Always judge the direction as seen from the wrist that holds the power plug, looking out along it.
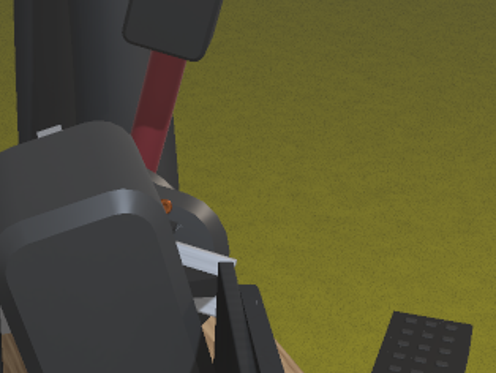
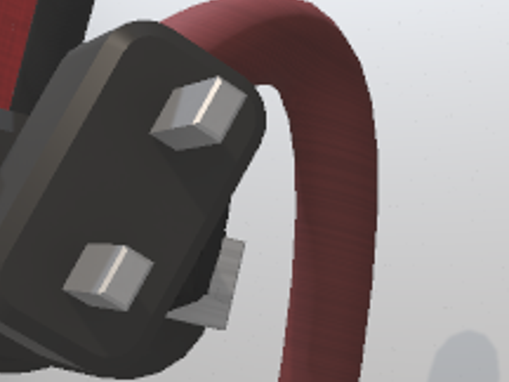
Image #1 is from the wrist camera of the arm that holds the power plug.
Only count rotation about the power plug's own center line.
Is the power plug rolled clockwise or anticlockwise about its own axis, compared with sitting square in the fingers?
Anticlockwise

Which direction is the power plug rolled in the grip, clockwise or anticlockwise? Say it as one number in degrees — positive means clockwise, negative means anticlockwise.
-16.5
